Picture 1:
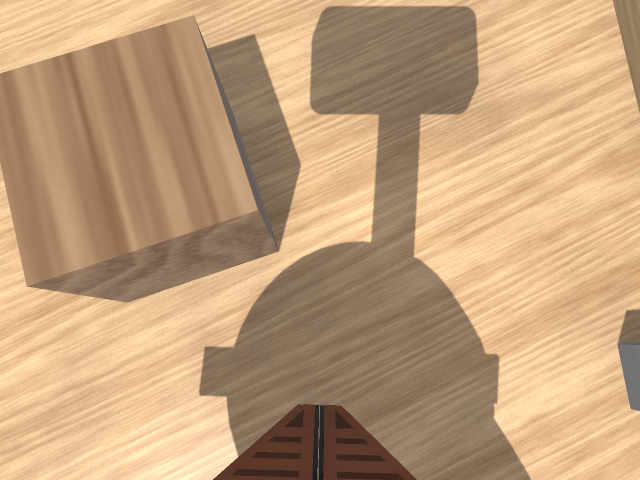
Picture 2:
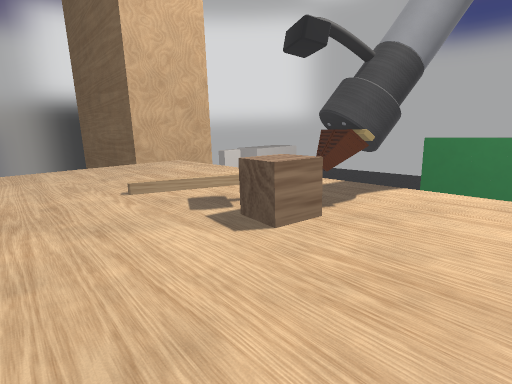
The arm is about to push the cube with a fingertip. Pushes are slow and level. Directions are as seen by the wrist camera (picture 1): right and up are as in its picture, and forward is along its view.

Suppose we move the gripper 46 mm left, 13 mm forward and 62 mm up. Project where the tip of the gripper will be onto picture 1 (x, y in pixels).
(159, 190)

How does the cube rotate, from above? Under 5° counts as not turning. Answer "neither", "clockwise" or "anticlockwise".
neither

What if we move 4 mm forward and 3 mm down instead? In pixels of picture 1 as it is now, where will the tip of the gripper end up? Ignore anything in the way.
(319, 427)

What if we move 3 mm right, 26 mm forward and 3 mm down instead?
(327, 400)
